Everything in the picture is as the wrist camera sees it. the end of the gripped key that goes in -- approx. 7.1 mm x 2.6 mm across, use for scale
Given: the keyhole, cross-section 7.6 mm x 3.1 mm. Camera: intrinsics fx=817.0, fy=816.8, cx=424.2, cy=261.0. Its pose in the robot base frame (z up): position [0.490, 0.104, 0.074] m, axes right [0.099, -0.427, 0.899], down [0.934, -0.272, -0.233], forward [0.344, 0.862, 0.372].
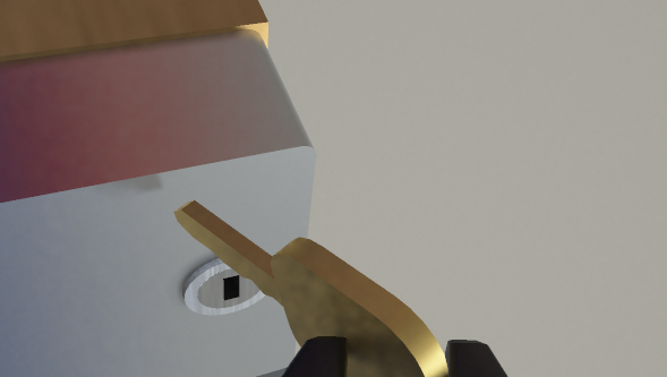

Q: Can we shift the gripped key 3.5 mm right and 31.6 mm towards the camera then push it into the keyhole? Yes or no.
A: No. That move goes the wrong way. Swing the gripped key's tail end 25° left and 10° away from the camera, pivoting on its tip. Twist it 9° clockwise, as seen from its tail end. Move the gripped key 3.5 mm right and 31.6 mm away from the camera. Then slide it straight in.
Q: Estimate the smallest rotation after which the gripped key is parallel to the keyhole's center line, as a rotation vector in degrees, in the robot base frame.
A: [18, 14, 13]
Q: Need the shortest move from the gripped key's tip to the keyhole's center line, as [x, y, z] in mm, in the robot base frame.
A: [24.3, 18.5, 8.6]
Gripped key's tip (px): (182, 212)
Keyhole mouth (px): (231, 287)
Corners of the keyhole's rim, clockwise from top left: (223, 278), (239, 274), (239, 296), (223, 300)
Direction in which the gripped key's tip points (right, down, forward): [-0.75, -0.48, 0.46]
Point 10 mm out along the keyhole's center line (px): (247, 331)
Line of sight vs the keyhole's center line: 58°
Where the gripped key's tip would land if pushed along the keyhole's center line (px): (175, 193)
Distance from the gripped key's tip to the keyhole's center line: 31.7 mm
